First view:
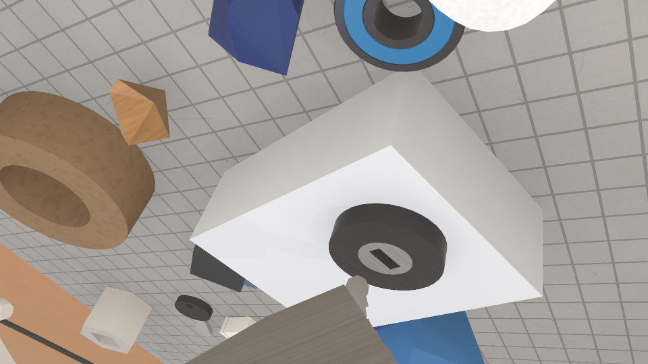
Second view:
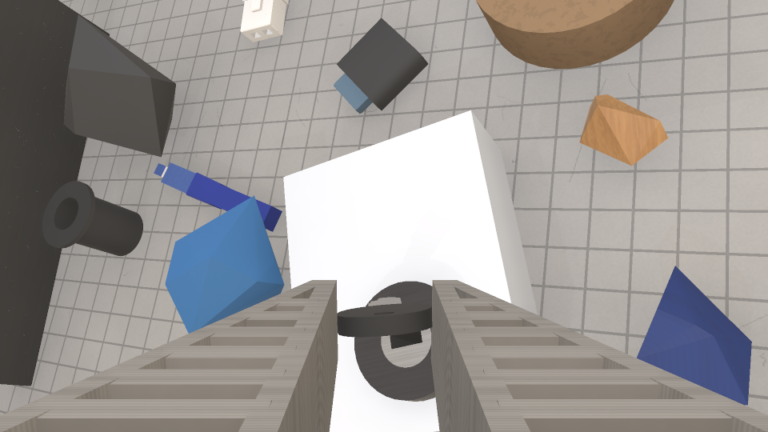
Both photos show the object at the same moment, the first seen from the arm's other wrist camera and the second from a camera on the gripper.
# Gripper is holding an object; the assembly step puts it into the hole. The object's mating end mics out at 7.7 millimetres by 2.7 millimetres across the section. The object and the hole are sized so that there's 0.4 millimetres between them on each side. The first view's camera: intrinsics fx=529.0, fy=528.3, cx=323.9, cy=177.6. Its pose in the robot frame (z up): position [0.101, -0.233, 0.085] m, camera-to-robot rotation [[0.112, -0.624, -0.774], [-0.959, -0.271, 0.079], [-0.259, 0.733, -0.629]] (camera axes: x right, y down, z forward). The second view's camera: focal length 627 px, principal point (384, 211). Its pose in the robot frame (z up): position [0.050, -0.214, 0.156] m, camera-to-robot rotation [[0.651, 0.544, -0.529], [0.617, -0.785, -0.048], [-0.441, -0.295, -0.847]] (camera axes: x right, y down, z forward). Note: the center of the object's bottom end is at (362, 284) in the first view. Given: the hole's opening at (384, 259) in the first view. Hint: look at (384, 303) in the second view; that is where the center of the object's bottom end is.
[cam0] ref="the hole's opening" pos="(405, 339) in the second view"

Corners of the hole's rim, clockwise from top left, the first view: (368, 251), (379, 248), (400, 266), (390, 269)
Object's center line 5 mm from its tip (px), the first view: (358, 293)
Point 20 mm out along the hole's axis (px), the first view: (368, 332)
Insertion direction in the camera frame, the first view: [0.26, -0.73, 0.63]
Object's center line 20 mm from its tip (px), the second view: (384, 312)
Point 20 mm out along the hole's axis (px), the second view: (368, 327)
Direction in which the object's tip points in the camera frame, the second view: [0.00, 0.04, 1.00]
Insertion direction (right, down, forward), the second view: [0.44, 0.30, 0.85]
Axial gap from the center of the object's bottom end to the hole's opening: 3.6 mm
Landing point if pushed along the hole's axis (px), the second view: (390, 305)
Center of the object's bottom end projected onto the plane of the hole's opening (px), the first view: (365, 272)
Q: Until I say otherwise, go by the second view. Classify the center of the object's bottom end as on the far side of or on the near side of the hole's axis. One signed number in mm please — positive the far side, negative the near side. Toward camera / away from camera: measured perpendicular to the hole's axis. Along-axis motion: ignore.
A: 6.9
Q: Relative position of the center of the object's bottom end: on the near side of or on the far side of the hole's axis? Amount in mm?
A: 6.9 mm to the far side
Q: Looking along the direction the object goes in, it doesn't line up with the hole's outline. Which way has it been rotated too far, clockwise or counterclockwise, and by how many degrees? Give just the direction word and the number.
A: clockwise 7
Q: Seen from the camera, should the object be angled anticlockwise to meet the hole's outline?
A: Yes
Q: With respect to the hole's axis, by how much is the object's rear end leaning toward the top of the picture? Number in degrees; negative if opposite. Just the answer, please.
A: -7
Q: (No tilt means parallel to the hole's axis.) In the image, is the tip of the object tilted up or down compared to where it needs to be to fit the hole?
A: up
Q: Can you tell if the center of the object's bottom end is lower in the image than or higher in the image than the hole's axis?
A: Higher
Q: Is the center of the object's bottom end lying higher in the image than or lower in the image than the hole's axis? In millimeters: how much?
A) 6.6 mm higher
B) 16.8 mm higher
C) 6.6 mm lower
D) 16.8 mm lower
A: A
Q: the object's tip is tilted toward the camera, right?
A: no
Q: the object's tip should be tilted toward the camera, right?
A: yes
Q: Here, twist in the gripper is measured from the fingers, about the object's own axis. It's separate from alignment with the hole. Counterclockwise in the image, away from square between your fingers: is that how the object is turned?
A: Yes
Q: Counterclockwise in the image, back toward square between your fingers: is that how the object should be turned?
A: No
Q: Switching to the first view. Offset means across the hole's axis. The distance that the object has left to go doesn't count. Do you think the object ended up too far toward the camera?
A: No
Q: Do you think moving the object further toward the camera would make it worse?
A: No
